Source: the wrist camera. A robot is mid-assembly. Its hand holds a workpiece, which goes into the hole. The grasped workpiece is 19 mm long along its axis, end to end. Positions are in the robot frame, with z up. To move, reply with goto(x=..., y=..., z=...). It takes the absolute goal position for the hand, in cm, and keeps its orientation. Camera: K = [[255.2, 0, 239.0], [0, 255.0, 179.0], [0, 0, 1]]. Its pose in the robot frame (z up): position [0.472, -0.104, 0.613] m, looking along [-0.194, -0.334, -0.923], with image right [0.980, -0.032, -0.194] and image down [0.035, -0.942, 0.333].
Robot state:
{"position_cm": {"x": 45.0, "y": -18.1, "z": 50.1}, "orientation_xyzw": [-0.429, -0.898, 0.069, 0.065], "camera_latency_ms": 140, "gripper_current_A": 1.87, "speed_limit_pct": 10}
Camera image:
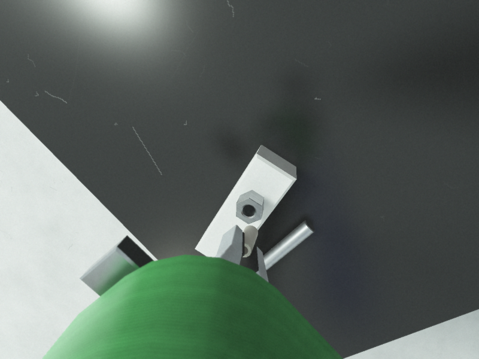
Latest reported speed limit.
10%
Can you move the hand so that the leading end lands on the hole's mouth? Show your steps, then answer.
Now at {"x": 45.0, "y": -18.1, "z": 50.1}
Move by {"x": -0.5, "y": 0.0, "z": -2.4}
x: 45.0 - 0.5 = 44.5
y: -18.1 + 0.0 = -18.1
z: 50.1 - 2.4 = 47.7
Answer: goto(x=44.5, y=-18.1, z=47.7)
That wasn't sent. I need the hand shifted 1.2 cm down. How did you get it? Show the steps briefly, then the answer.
Now at {"x": 45.0, "y": -18.1, "z": 50.1}
Move by {"x": 0.0, "y": 0.0, "z": -1.2}
x: 45.0 + 0.0 = 45.0
y: -18.1 + 0.0 = -18.1
z: 50.1 - 1.2 = 48.9
Answer: goto(x=45.0, y=-18.1, z=48.9)
